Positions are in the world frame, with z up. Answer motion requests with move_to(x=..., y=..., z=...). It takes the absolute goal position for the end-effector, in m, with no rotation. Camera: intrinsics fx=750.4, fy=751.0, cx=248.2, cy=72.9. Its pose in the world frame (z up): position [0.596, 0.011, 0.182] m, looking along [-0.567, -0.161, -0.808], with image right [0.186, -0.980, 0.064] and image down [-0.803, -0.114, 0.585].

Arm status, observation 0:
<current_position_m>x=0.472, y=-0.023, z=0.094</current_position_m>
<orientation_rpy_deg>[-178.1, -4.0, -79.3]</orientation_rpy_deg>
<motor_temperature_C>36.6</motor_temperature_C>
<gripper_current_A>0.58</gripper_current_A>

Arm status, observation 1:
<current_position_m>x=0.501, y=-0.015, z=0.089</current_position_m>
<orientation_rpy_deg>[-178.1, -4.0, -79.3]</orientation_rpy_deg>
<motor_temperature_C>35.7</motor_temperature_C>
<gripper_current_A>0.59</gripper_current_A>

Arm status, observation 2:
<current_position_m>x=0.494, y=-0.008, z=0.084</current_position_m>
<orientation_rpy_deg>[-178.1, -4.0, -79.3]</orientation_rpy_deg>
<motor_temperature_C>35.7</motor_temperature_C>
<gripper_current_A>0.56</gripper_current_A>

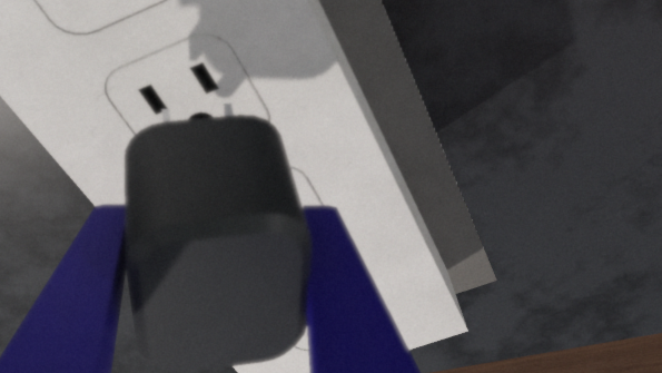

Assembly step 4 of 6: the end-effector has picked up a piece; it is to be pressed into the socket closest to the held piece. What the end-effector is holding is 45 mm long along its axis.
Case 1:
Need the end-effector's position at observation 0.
x=0.472, y=-0.023, z=0.094
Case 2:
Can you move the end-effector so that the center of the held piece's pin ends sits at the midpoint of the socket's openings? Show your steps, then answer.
Now at x=0.494, y=-0.008, z=0.084
Move by x=-0.001, y=0.002, z=-0.011
x: 0.494 - 0.001 = 0.493
y: -0.008 + 0.002 = -0.006
z: 0.084 - 0.011 = 0.073
Answer: move_to(x=0.493, y=-0.006, z=0.073)
